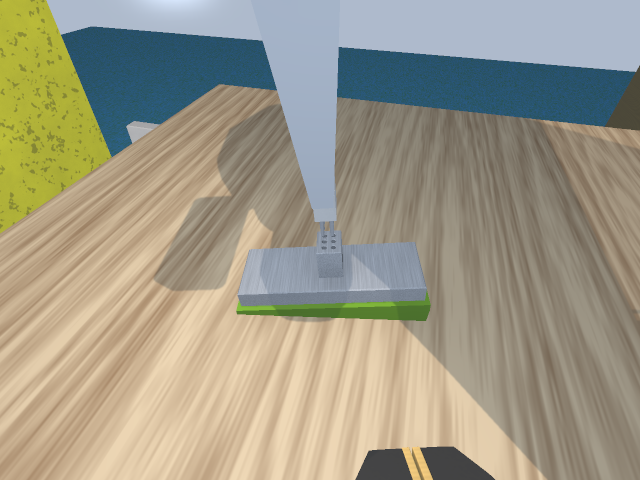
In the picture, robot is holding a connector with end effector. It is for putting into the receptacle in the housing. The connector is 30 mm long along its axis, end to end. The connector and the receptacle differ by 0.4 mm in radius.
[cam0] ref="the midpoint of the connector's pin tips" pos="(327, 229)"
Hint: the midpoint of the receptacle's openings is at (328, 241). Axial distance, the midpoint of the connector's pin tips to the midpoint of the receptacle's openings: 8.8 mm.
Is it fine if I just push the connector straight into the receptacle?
Yes. It's lined up and straight, so slide it straight in.
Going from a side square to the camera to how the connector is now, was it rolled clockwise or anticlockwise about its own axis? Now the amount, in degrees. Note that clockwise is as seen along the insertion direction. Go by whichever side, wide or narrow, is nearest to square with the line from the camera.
4° clockwise
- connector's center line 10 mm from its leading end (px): (326, 214)
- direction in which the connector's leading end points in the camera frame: [0.09, 0.75, 0.66]
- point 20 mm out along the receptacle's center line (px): (326, 212)
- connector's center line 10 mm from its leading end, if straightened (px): (326, 214)
